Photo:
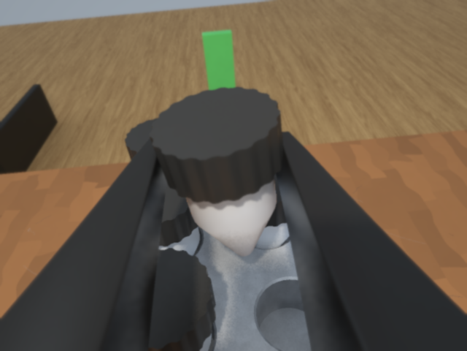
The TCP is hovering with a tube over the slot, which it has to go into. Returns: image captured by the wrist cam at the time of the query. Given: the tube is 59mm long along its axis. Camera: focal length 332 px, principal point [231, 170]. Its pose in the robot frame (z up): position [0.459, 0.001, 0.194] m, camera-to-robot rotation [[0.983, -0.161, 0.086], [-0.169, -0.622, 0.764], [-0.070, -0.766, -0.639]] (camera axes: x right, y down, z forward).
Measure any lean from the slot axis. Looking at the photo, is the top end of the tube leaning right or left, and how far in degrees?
Left, 5°
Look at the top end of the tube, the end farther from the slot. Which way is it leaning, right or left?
Left
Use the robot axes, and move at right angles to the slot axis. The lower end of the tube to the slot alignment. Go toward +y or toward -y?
-y
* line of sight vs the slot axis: 27°
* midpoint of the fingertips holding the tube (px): [220, 152]
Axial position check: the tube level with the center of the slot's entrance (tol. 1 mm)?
no
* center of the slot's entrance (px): [294, 312]
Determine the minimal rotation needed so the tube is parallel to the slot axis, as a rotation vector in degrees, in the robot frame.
[1, 5, 0]
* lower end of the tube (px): [244, 248]
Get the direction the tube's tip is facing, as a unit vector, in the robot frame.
[0.10, -0.01, -1.00]
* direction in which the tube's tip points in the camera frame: [0.17, 0.75, 0.63]
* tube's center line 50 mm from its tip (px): [219, 143]
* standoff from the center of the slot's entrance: 27.1 mm
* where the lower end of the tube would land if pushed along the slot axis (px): [246, 286]
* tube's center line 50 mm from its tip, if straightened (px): [236, 141]
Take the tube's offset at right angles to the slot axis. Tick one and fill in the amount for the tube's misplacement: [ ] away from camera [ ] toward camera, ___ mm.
Away from camera, 10.5 mm
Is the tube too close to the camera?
No.
